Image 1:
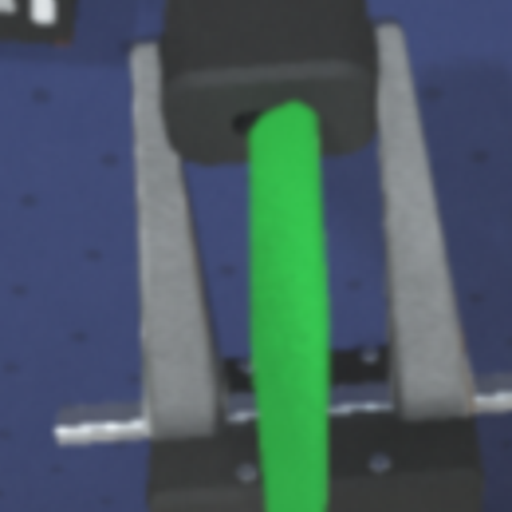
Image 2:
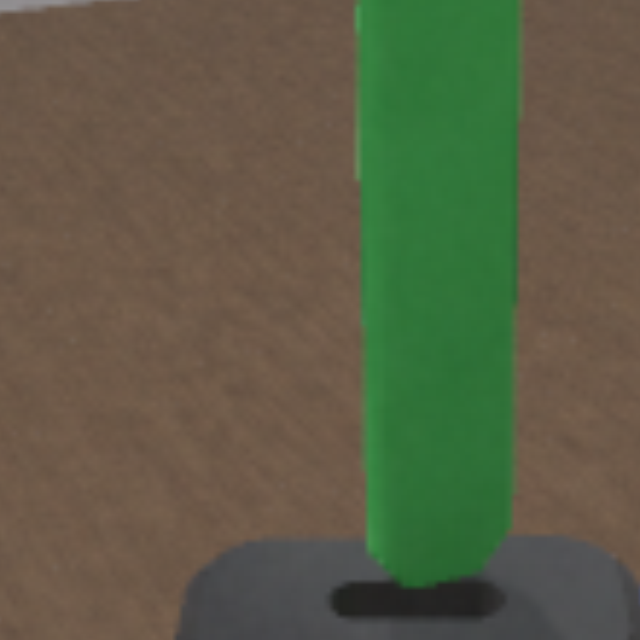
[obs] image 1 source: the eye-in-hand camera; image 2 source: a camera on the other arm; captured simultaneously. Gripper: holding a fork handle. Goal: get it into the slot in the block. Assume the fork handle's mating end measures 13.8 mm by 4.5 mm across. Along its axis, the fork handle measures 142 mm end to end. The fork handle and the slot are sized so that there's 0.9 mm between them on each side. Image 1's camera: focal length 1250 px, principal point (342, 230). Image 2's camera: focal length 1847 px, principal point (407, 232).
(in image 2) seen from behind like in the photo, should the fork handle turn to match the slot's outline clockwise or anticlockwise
clockwise
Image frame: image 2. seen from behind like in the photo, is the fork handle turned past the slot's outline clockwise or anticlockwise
anticlockwise
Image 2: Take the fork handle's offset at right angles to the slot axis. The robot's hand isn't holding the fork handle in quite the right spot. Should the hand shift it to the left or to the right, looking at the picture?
It should shift it to the left.
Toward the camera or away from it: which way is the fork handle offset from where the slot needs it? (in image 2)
Away
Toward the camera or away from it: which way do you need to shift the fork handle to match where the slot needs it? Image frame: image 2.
Toward
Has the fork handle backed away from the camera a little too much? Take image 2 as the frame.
Yes
